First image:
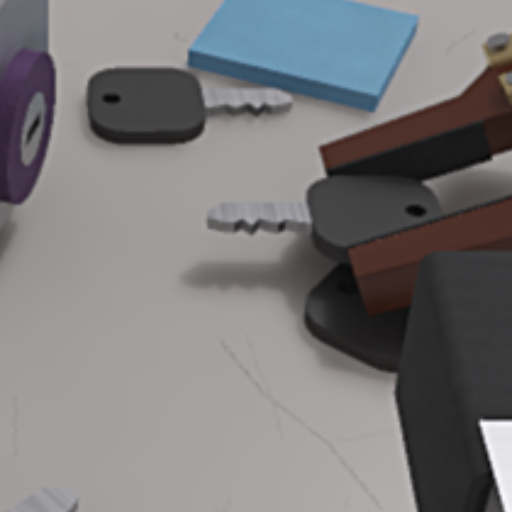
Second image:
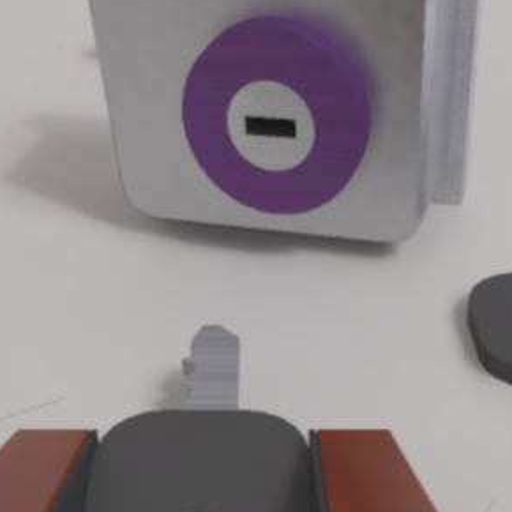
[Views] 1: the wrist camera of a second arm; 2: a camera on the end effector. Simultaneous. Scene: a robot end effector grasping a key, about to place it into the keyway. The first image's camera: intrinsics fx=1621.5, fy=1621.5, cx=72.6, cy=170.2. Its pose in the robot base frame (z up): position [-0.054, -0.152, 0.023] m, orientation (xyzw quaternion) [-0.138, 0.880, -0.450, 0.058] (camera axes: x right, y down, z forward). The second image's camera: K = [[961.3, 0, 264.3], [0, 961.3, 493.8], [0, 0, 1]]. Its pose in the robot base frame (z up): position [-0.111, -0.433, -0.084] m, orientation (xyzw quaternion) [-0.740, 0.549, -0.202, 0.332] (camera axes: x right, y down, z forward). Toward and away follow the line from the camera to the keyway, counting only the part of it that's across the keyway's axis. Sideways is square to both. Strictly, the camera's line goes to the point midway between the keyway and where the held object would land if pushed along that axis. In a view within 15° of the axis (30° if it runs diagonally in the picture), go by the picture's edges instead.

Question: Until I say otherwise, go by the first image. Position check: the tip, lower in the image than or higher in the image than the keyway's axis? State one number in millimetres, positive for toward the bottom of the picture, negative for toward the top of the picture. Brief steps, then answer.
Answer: Tip at [207, 219], keyway at [32, 128]
Gap along the axis ≈ 33.5 mm
Pushed straight in, it lands at [35, 185]
Its miss has a component of 54.5 px toward the bottom of the picture
Scale that way ≈ 5.37 px/mm
Offset = 54.5 / 5.37 = 10.1 mm
Answer: +10.1
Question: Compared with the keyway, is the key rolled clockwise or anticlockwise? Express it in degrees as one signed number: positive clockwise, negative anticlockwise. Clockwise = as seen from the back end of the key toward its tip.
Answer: +4
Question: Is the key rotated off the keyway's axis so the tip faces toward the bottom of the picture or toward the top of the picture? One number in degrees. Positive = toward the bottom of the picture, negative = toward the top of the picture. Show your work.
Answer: Tip at [207, 219]
30 mm back along its center line: [369, 218]
If it were straight, that would be at [369, 252]
The difference has a component of 32.8 px toward the top of the picture
At about 5.47 px/mm, that's 32.8 / 5.47 = 6.0 mm
Its back end leans asin(6.0 / 30) = 12° that way, so its tip points toward the bottom of the picture
Answer: +12
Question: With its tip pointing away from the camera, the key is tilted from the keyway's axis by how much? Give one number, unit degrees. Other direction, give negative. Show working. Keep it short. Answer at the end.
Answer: If it were straight, the key would be seen about 82° from end-on
It's seen about 96° from end-on
Its back end leans 96 - 82 = 14° further from the camera, so its tip points nearer to the camera
Answer: -14
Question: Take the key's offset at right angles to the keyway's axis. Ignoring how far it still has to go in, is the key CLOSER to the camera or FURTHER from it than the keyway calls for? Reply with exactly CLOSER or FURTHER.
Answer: FURTHER
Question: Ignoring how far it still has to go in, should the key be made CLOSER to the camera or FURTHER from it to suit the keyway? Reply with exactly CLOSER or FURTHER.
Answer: CLOSER
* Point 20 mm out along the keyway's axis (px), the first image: [138, 149]
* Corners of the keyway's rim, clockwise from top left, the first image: [39, 110], [39, 123], [25, 147], [25, 134]
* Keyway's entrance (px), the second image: [270, 127]
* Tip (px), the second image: [212, 332]
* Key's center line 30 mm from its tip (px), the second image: [201, 482]
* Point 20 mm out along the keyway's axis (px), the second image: [224, 189]
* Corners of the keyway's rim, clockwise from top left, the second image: [243, 115], [296, 119], [296, 138], [245, 134]
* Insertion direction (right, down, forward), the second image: [0.31, -0.68, 0.66]
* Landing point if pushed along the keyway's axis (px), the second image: [285, 213]
